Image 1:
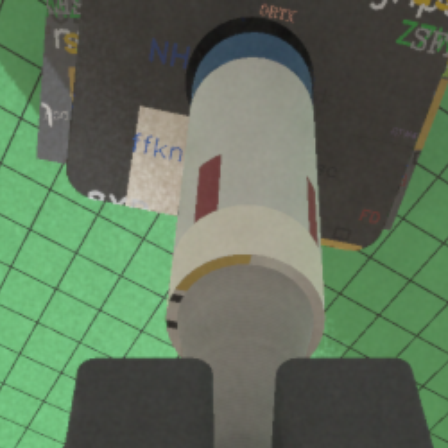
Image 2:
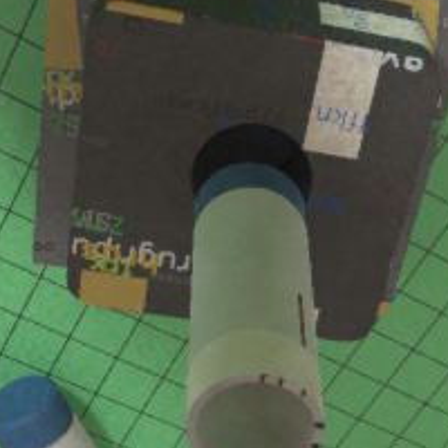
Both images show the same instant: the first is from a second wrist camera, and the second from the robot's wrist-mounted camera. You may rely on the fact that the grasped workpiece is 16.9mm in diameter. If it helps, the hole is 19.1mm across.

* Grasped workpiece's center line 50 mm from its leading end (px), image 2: (254, 411)
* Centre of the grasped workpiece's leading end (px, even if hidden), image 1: (252, 91)
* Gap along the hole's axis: 6 mm
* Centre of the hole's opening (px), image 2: (251, 180)
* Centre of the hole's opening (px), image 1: (249, 84)
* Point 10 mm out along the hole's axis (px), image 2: (252, 212)
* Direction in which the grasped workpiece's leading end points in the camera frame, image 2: [-0.06, -0.67, 0.74]
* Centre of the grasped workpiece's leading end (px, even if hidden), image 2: (250, 210)
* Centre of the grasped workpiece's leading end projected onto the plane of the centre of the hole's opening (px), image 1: (252, 72)
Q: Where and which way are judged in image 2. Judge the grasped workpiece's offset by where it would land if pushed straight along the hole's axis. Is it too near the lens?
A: No
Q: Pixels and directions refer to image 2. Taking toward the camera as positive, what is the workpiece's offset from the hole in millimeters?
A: -2 mm
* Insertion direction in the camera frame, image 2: [-0.06, -0.67, 0.74]
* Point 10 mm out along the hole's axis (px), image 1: (248, 117)
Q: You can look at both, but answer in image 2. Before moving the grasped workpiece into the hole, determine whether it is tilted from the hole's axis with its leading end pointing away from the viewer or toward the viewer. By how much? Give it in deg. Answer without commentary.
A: 0°
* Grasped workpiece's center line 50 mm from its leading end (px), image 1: (245, 303)
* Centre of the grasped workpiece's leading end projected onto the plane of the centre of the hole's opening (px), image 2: (249, 190)
